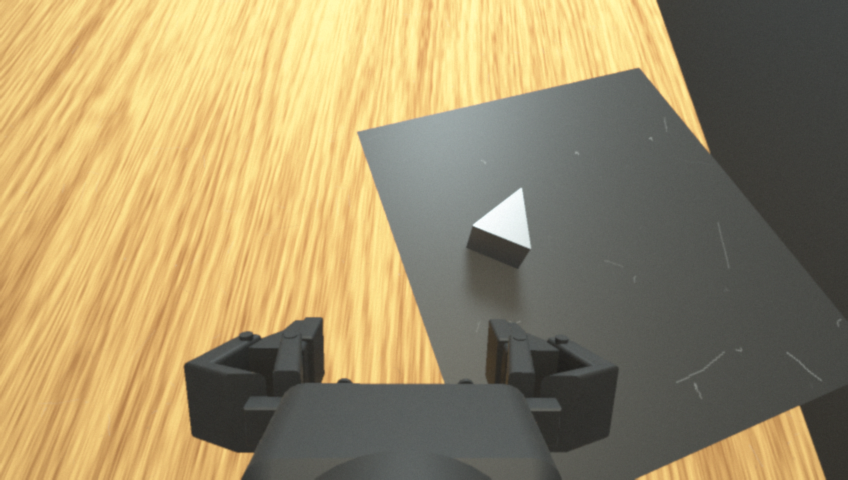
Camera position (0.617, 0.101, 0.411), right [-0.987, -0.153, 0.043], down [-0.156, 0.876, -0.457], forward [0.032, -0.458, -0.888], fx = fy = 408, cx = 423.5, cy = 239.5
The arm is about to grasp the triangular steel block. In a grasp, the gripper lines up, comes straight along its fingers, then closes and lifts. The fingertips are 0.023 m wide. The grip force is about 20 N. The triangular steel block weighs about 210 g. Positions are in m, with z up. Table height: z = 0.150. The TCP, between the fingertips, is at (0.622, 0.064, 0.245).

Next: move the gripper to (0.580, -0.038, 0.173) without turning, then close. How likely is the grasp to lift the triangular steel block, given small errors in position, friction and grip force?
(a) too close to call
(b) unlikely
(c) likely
c
